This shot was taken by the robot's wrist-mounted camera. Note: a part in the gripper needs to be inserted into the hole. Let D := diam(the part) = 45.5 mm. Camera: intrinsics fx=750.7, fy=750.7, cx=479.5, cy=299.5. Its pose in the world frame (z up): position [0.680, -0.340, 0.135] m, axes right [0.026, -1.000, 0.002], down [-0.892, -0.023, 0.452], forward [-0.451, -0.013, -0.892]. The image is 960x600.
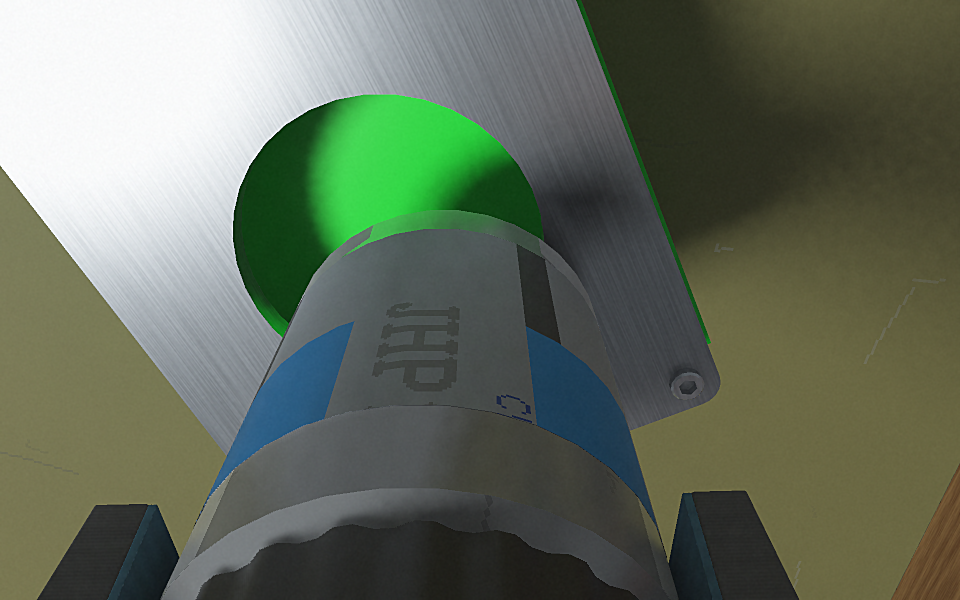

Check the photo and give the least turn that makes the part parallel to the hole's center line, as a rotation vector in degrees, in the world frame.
[0, 0, 0]
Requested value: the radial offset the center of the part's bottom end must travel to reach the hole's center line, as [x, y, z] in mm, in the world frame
[12.5, 9.2, 0.0]
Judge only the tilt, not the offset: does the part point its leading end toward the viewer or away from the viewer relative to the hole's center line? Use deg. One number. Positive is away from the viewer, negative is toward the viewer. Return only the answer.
0
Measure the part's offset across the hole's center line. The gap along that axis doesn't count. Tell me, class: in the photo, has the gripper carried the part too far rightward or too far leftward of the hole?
It has carried it too far rightward.
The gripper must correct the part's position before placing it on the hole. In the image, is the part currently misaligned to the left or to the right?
To the right
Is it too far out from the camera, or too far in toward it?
Too far out from the camera, 11.0 mm.
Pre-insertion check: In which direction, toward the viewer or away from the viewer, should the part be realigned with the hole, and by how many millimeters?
Toward the viewer, 11.0 mm
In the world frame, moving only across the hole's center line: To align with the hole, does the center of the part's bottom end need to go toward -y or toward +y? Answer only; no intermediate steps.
+y
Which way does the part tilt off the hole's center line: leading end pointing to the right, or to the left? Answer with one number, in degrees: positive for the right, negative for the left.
0
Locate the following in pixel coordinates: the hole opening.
(389, 251)
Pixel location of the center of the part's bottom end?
(447, 346)
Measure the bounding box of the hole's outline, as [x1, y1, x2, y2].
[233, 94, 543, 381]
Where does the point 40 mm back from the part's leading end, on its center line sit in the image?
(433, 540)
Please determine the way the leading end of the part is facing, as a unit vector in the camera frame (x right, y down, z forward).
[0.00, -0.45, 0.89]
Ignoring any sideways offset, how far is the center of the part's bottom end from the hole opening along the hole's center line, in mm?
6.9 mm
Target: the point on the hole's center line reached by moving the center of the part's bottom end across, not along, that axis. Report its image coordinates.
(384, 270)
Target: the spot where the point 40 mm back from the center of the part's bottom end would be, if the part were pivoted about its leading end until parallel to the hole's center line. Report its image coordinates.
(433, 540)
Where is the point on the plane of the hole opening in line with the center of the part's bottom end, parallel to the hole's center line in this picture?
(449, 324)
